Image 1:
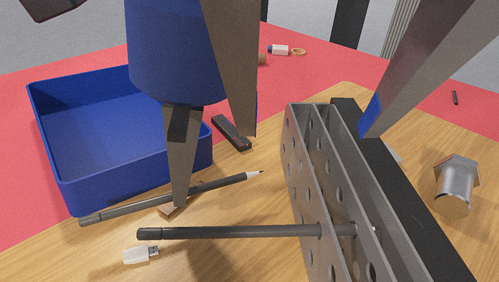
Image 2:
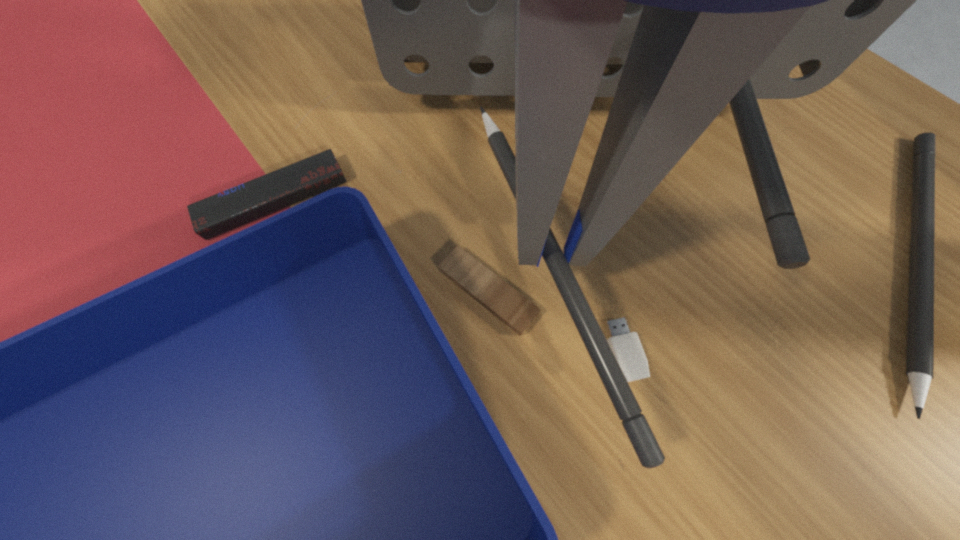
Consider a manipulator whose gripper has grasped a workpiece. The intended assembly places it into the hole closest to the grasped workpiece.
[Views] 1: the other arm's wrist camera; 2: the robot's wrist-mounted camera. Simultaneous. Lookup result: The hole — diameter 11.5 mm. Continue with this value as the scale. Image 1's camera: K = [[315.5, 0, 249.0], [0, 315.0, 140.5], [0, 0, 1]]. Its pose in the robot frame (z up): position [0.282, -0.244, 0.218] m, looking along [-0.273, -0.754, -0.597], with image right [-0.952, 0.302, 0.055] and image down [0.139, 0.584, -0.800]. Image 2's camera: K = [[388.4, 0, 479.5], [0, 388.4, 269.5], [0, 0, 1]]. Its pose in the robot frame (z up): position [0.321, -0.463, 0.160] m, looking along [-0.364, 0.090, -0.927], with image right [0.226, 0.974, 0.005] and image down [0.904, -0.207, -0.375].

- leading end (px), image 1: (263, 170)
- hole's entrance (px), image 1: (288, 169)
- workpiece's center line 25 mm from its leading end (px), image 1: (237, 178)
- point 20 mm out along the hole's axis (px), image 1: (266, 169)
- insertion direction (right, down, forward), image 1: [1.00, 0.00, 0.09]
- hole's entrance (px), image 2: (481, 66)
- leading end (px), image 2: (480, 107)
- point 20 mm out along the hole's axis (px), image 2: (480, 100)
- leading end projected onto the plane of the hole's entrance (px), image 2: (481, 69)
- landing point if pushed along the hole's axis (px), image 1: (288, 170)
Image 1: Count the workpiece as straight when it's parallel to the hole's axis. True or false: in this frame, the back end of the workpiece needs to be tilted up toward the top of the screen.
True
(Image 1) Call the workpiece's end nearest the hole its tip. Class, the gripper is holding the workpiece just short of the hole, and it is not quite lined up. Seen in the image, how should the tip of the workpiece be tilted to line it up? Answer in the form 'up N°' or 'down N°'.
down 14°
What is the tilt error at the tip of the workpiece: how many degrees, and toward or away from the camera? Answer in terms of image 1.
16° away from the camera
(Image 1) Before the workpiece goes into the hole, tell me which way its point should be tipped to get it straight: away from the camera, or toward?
Toward
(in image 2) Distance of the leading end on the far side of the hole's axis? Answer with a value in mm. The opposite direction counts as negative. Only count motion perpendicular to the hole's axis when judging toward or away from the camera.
1
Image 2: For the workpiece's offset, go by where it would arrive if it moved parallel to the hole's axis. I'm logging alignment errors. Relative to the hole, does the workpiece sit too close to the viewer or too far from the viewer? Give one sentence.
It sits too far from the viewer.
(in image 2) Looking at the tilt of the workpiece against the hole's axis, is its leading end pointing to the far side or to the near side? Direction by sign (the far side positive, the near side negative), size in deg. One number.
0
